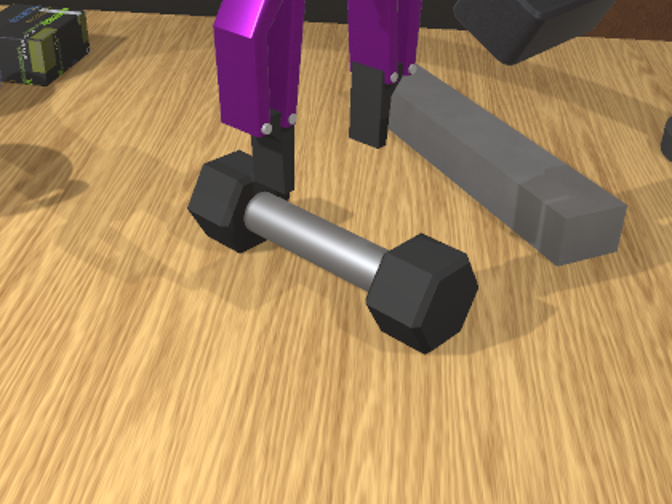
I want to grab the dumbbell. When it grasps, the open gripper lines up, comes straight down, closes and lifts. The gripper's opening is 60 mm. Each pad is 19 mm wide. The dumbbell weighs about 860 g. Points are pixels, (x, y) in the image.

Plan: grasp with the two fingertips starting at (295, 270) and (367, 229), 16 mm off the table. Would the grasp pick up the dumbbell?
Yes
